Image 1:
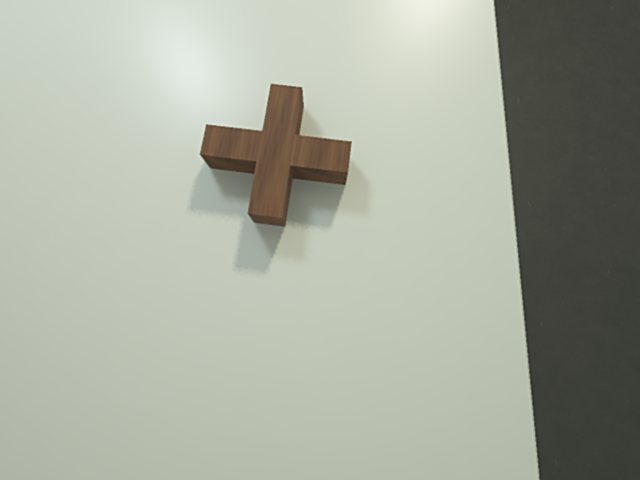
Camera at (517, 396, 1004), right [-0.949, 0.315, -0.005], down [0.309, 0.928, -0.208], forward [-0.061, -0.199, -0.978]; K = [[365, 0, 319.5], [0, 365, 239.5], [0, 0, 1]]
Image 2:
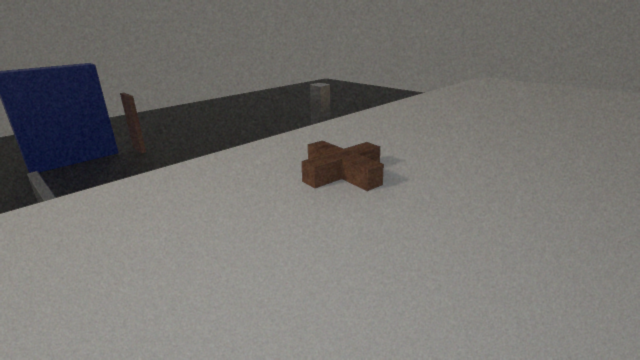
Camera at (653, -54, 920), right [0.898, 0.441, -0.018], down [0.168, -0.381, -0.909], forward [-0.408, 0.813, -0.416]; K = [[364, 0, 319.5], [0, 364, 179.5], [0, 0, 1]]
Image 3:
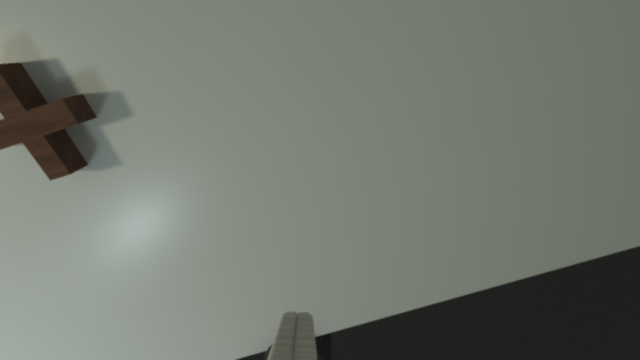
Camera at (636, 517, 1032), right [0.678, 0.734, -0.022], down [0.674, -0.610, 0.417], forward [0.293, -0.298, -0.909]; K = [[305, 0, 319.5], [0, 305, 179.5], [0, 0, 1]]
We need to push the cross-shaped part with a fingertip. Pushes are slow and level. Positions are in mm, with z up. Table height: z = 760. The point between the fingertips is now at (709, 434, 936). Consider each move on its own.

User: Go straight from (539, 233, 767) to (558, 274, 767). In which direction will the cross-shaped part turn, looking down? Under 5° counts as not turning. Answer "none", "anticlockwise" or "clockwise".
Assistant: anticlockwise

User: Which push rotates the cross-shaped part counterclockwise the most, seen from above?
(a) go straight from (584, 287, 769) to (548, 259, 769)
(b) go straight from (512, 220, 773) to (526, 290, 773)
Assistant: (b)

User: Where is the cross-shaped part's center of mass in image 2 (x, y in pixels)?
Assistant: (342, 163)
